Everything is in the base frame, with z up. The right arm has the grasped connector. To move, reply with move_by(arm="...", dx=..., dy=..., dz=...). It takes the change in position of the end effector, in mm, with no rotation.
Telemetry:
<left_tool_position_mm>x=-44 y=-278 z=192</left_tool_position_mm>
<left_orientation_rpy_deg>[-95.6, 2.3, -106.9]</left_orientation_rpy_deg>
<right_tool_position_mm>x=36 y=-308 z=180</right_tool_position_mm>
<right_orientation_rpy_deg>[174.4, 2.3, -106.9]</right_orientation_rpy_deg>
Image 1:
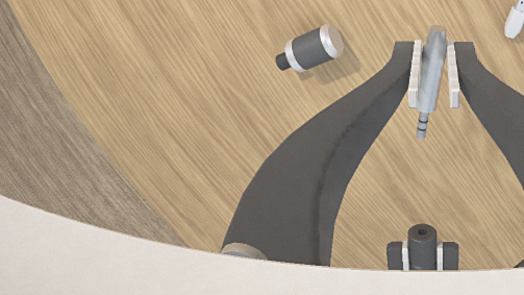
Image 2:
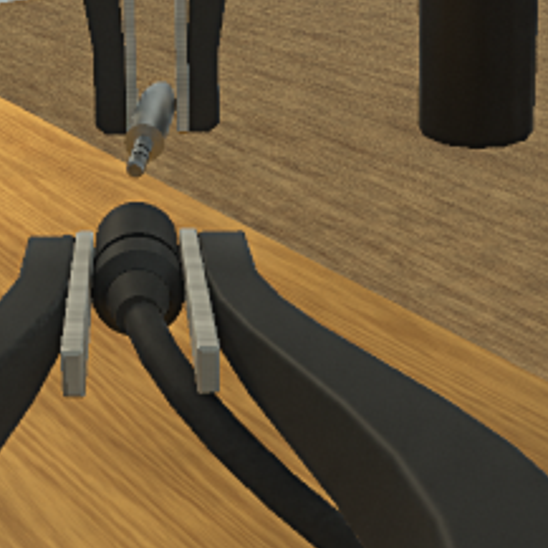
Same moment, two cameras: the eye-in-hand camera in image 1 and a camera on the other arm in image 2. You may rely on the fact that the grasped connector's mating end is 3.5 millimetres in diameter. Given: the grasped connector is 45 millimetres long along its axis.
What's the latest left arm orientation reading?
[-95.6, 2.3, -106.9]

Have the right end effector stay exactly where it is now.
move_by(arm="right", dx=0, dy=0, dz=0)
